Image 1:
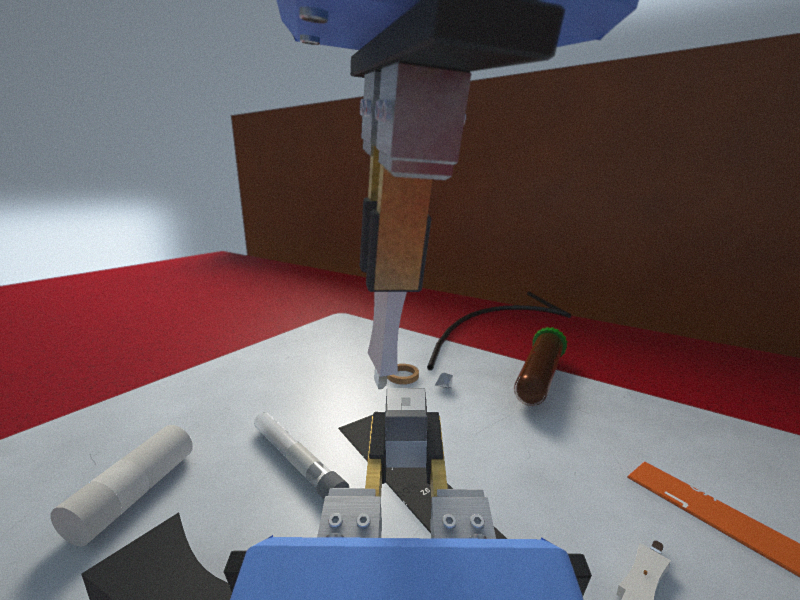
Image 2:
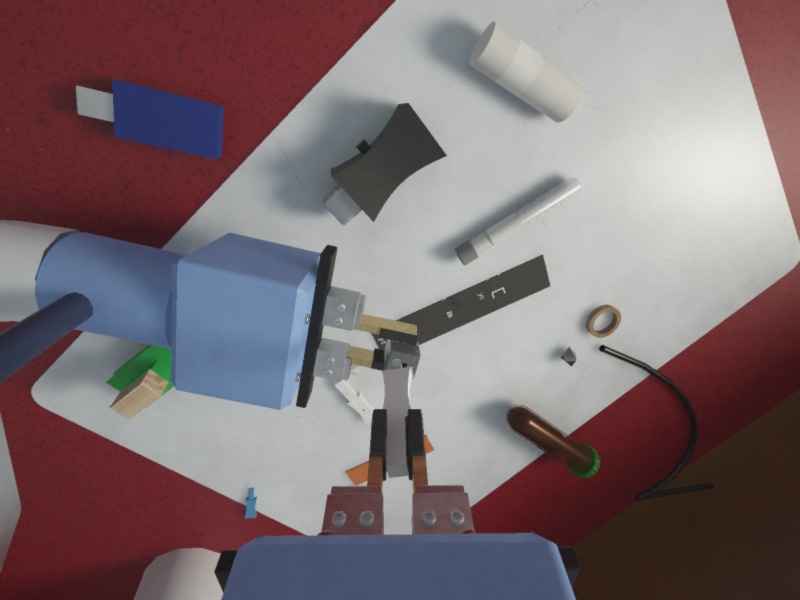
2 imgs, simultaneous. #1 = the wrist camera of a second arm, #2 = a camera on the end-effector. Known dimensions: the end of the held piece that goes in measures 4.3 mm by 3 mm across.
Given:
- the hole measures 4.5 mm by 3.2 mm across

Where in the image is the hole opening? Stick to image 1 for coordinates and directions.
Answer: (406, 401)
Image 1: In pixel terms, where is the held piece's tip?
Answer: (379, 387)
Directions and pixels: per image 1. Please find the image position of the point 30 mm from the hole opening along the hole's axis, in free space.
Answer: (406, 328)
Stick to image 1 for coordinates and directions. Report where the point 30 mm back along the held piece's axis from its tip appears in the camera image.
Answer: (387, 308)
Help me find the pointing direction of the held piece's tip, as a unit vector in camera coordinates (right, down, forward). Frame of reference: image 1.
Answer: [-0.10, 0.89, 0.44]
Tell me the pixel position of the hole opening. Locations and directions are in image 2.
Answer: (402, 365)
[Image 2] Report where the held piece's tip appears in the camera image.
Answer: (396, 360)
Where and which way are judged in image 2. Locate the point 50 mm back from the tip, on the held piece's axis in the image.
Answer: (397, 443)
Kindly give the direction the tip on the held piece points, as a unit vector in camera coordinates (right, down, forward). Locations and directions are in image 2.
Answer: [-0.01, -0.49, 0.87]
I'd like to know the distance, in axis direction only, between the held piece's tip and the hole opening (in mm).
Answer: 10.6 mm
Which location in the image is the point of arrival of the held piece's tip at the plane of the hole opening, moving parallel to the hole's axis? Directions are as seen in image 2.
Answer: (396, 349)
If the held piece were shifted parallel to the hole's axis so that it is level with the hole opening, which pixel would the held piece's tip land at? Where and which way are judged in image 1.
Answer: (380, 411)
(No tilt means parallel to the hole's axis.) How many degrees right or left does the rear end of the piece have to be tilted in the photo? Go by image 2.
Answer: 2° right.
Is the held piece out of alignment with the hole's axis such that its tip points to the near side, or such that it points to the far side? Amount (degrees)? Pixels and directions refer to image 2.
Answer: near side, 6°
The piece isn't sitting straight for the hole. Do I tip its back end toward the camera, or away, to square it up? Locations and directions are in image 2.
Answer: Toward
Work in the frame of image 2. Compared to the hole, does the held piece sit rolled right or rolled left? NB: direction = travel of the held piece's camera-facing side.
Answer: left
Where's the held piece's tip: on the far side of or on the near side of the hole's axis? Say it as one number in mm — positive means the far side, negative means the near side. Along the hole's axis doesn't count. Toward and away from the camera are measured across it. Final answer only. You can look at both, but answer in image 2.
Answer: -10.0
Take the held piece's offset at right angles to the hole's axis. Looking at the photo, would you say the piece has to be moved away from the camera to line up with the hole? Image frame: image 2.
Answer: Yes
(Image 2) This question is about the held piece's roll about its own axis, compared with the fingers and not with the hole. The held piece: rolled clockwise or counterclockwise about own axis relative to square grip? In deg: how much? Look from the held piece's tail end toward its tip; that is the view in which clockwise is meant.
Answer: Unclear from this view: somewhere between 2° counterclockwise and 30° counterclockwise. A closer look or another angle would help.
